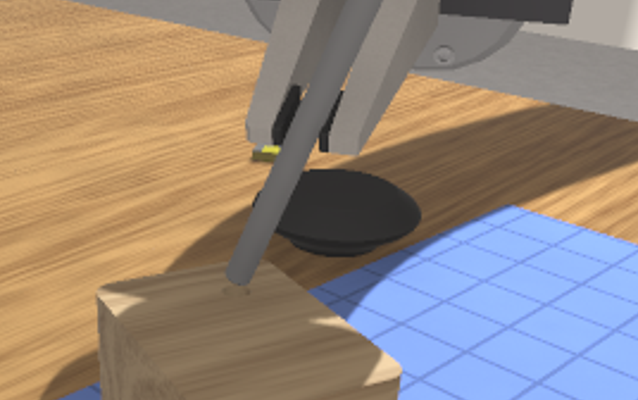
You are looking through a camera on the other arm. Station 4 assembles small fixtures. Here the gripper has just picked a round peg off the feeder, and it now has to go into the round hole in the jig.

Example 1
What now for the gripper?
Tilt the round peg's back end 19° left and 8° farther from the camera, pivoting on its tip. Move the round peg 1.0 mm farther from the camera. Then guide it straight in.
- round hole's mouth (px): (236, 291)
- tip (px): (236, 278)
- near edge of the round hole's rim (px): (236, 297)
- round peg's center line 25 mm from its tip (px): (283, 177)
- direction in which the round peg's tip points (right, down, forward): [-0.35, 0.73, 0.59]
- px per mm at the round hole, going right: 4.7
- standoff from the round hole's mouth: 3.4 mm
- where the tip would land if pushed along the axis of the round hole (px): (236, 293)
